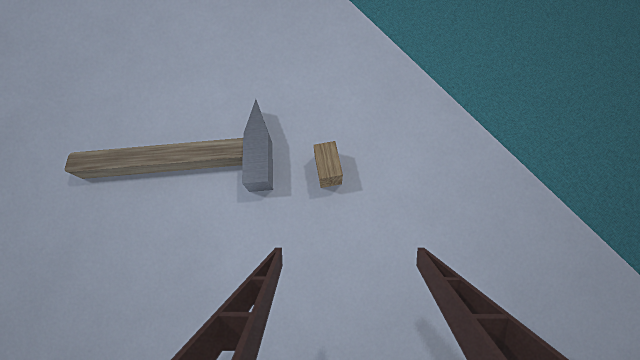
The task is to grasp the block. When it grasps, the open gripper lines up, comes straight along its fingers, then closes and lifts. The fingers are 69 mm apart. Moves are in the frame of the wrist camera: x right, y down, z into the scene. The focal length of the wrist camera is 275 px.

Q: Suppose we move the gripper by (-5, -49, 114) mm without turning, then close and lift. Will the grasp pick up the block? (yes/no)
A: no

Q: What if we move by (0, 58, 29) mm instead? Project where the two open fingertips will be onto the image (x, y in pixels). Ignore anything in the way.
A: (288, 336) and (400, 337)

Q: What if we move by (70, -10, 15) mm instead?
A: (408, 231) and (531, 231)
